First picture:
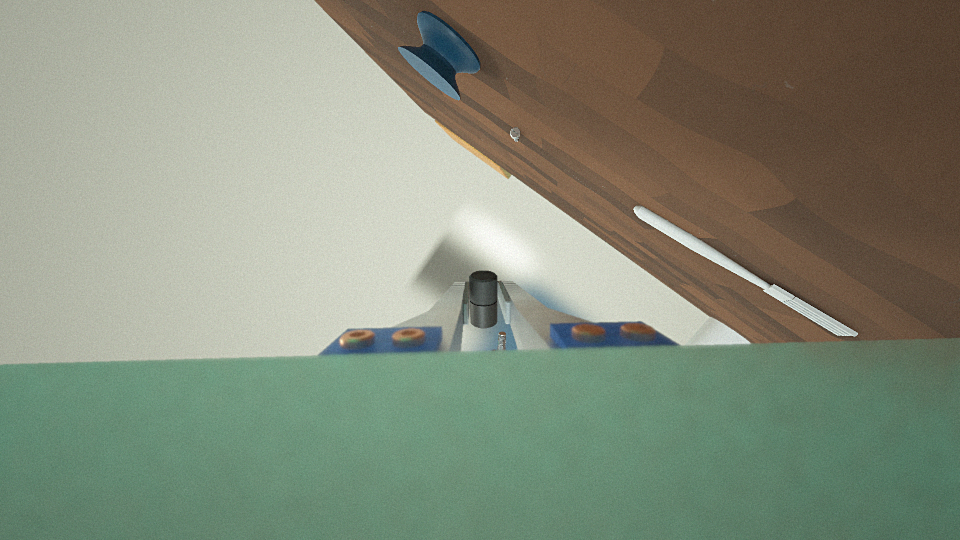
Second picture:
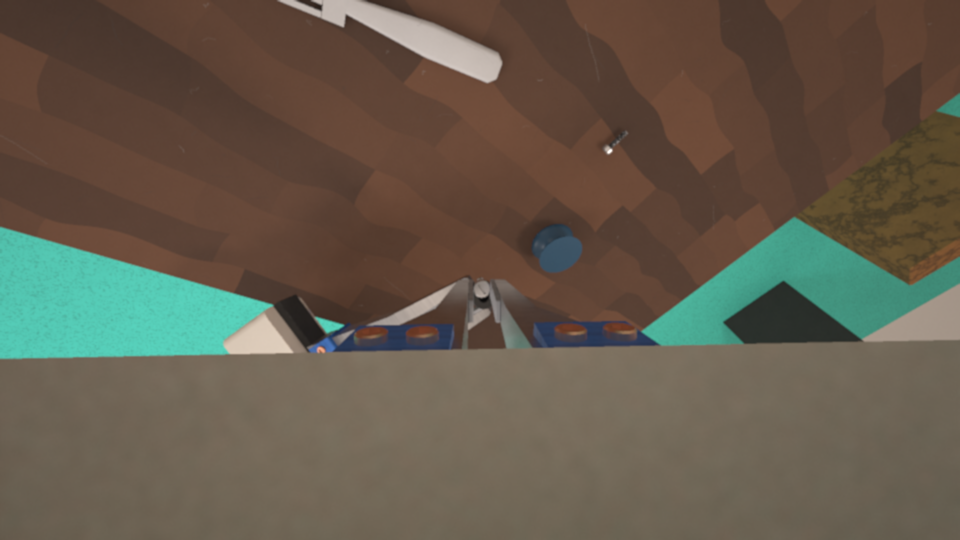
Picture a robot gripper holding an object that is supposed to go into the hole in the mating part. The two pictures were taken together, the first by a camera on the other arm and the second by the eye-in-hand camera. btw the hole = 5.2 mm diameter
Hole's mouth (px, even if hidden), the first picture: [483, 321]
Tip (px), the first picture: [502, 333]
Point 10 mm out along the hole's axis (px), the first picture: [484, 339]
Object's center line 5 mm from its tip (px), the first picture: [501, 342]
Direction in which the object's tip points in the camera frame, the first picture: [0.03, -0.94, -0.35]
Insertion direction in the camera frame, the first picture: [-0.01, -0.92, -0.38]
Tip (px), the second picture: [480, 281]
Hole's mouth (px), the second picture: [483, 297]
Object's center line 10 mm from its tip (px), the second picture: [481, 285]
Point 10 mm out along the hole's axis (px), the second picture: [484, 301]
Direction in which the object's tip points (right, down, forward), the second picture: [-0.03, -0.16, 0.99]
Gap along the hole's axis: 9 mm
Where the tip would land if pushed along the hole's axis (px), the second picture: [480, 278]
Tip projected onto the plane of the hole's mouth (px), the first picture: [502, 317]

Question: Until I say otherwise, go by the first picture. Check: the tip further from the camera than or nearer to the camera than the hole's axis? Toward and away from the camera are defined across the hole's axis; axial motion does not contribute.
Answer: Further

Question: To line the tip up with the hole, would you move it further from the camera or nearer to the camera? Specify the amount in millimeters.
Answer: 4 mm nearer

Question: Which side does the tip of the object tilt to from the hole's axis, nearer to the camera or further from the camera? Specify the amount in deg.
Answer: 2 degrees further
